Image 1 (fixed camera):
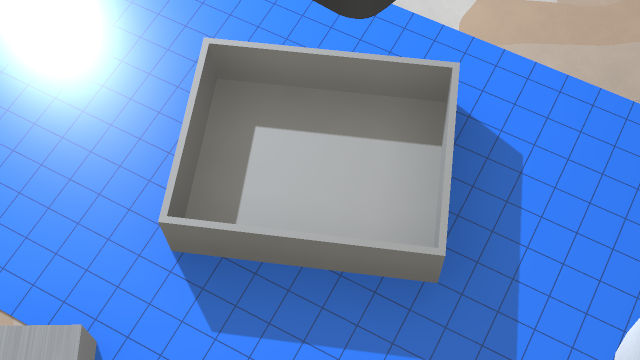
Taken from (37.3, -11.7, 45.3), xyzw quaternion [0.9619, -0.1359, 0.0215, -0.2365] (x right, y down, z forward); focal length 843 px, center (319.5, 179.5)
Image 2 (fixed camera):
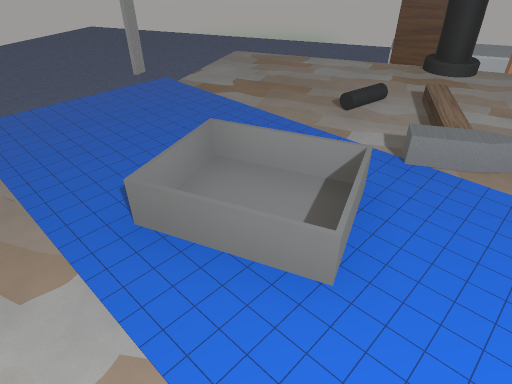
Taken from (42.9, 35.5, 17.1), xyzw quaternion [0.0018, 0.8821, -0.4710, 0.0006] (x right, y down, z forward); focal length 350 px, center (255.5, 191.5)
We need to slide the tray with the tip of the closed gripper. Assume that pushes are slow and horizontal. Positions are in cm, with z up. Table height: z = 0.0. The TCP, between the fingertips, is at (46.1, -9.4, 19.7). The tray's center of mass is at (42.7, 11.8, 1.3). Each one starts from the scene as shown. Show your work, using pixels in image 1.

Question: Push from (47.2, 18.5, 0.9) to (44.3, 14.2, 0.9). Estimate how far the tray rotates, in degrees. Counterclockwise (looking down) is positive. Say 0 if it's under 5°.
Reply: Center of mass: (317, 161)
Path: (357, 59) to (331, 125)
Looking along the push, its line passes 0.1 cm right of the center of mass.
That leaves almost no lever to turn it.
Answer: 0

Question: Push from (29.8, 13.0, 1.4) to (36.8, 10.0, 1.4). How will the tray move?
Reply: Center of mass: (317, 161)
Path: (100, 197) to (227, 212)
Looking along the push, its line passes 4.0 cm right of the center of mass.
Pushing on the right turns it counterclockwise.
Answer: It slides, and turns counterclockwise by about 10° (seen from above).

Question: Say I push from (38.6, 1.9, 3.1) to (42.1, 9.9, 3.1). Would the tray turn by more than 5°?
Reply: Center of mass: (317, 161)
Path: (291, 326) to (315, 177)
Looking along the push, its line passes 0.2 cm right of the center of mass.
That leaves almost no lever to turn it.
Answer: No.

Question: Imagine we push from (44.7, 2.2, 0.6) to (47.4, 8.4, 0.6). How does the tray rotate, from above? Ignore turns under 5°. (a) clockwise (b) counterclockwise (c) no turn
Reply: Center of mass: (317, 161)
Path: (400, 304) to (411, 196)
Looking along the push, its line passes 5.8 cm right of the center of mass.
Pushing on the right turns it counterclockwise.
Answer: b

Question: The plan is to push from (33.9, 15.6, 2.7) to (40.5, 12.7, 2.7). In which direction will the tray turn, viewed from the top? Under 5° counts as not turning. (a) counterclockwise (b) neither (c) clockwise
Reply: Center of mass: (317, 161)
Path: (155, 133) to (276, 146)
The line of the push goes through the center of mass.
That leaves almost no lever to turn it.
Answer: b
